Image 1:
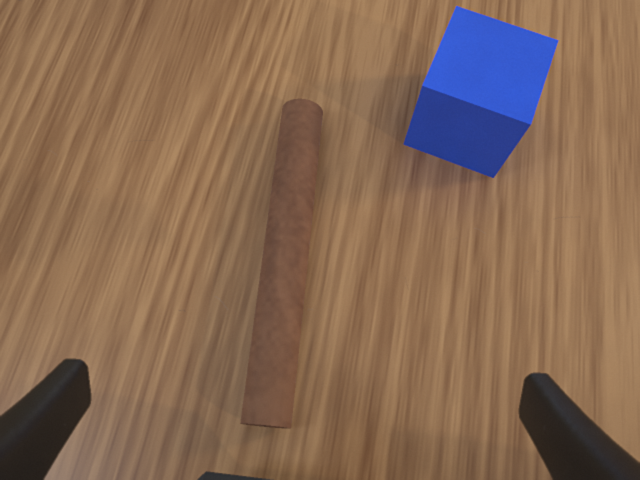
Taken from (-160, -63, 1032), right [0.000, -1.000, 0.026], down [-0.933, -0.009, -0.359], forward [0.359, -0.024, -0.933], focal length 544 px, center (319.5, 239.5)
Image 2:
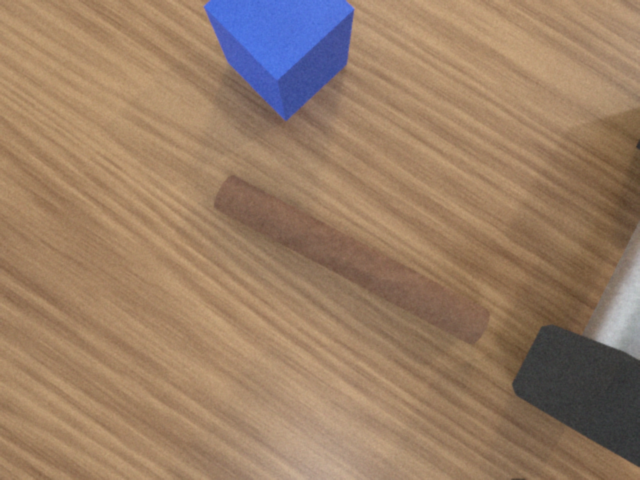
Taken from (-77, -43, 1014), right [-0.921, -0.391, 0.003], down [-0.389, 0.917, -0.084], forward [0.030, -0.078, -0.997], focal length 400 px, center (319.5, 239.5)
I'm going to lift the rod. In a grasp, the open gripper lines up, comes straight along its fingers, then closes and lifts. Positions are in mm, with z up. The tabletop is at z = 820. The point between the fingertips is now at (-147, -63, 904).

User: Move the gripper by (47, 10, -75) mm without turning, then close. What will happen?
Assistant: It's held firmly, and lifts cleanly.

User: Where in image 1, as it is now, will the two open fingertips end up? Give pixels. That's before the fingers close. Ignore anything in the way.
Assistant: (153, 280) and (407, 288)
